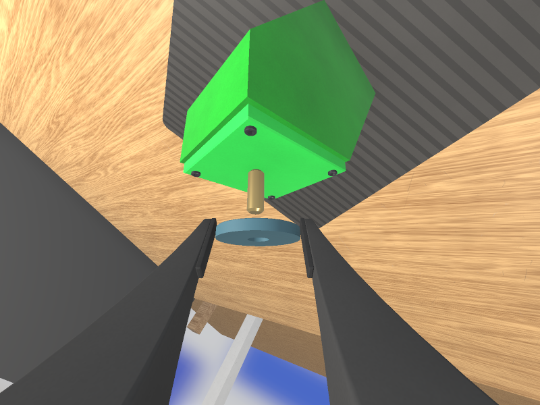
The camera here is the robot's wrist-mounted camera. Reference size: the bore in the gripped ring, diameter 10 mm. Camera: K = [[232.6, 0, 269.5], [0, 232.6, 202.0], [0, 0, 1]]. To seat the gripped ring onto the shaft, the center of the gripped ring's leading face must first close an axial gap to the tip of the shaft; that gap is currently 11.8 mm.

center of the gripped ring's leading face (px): (258,228)
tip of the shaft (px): (255,212)
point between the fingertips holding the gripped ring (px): (258,222)
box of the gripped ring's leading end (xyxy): [216, 217, 299, 236]
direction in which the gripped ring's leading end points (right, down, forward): [0.00, -0.94, 0.34]
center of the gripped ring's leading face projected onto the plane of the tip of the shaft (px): (258,205)
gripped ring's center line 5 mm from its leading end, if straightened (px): (258,239)
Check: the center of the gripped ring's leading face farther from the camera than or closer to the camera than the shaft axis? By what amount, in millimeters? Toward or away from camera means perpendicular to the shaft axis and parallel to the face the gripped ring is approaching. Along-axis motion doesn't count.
closer, 12.4 mm
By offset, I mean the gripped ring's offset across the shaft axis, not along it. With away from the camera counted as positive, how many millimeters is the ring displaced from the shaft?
-12.4 mm
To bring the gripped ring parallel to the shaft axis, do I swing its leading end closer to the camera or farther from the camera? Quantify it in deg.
0 degrees
